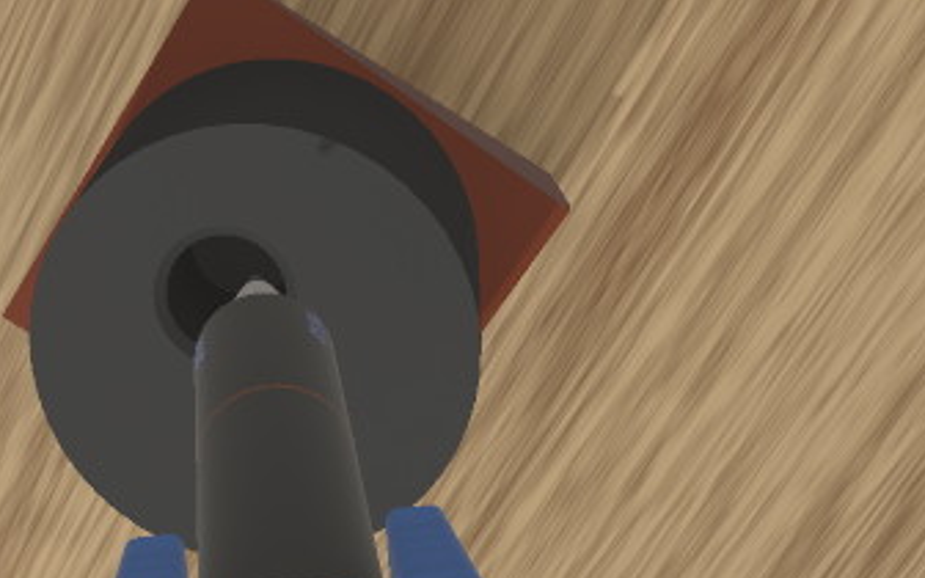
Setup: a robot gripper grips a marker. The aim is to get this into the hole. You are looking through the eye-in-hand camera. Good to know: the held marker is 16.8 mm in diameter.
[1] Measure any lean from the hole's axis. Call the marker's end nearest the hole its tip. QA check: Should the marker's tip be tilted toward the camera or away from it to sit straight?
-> The tip should be tilted 3° toward the camera.
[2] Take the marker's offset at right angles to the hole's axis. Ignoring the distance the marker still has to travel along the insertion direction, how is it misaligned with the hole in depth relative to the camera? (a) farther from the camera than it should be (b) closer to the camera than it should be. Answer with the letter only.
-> b
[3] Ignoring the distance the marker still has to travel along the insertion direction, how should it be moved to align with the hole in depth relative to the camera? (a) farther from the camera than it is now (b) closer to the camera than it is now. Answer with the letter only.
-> a
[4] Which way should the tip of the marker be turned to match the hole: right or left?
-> Right
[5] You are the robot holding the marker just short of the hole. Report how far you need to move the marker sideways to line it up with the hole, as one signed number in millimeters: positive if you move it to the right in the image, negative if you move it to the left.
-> -3 mm
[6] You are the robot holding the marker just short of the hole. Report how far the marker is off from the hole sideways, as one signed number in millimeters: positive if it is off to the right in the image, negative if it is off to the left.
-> +3 mm
